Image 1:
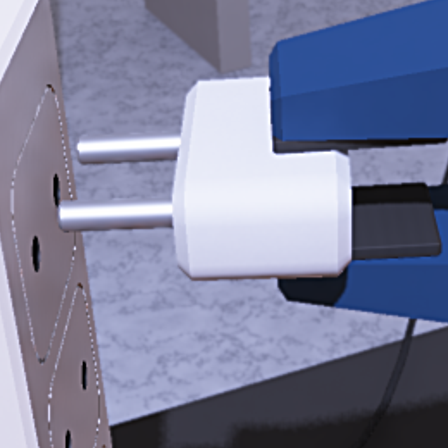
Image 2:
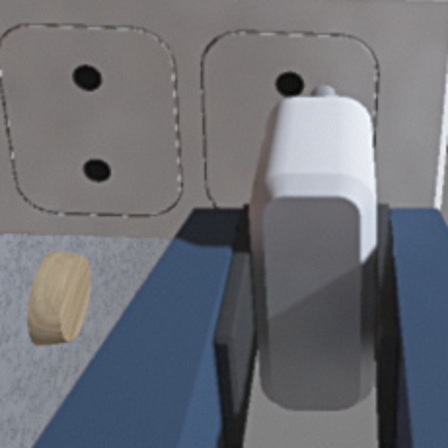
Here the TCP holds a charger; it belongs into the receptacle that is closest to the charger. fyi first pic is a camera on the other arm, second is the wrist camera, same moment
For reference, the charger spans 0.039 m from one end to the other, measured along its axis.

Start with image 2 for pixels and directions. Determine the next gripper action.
Twist the charger 2 degrees clockwise, as seen from its back end. Shift the charger 6.4 mm left and 0.9 mm away from the camera. Then slide it straight in.

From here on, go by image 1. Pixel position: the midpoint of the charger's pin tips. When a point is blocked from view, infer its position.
(69, 182)

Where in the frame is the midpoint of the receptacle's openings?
(46, 221)

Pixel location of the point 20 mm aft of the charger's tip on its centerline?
(207, 175)

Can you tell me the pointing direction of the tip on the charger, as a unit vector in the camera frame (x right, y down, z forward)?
[-0.99, 0.02, 0.17]

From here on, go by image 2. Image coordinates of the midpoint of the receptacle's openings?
(289, 131)

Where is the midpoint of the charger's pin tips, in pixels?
(324, 143)

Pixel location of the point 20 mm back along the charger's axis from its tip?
(319, 213)

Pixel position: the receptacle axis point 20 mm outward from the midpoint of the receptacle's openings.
(279, 197)

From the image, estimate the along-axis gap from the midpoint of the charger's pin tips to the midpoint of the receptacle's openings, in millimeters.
4.3

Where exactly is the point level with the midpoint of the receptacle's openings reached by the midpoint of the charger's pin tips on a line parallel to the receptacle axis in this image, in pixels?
(324, 131)

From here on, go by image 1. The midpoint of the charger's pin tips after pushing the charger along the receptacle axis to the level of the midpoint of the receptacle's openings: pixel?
(40, 183)

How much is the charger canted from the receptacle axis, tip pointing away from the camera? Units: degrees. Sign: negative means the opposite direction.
0

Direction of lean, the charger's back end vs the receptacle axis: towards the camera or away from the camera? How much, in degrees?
0 degrees

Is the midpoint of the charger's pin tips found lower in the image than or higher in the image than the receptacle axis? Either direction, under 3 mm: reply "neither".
higher
